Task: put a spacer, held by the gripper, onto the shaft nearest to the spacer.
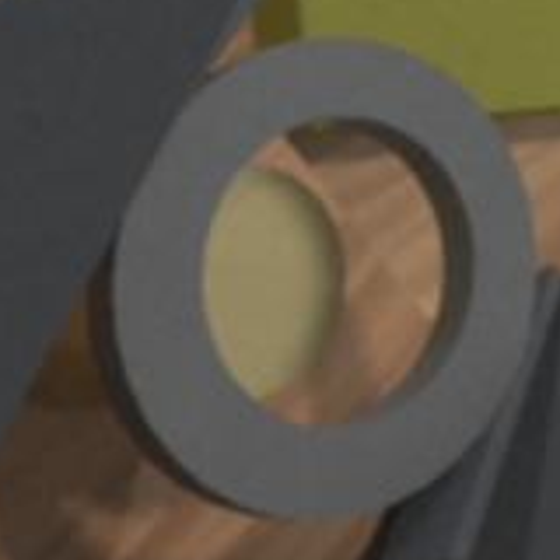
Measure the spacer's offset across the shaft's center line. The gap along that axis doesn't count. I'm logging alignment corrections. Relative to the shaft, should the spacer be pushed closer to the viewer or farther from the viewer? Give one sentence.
It should be pushed closer to the viewer.
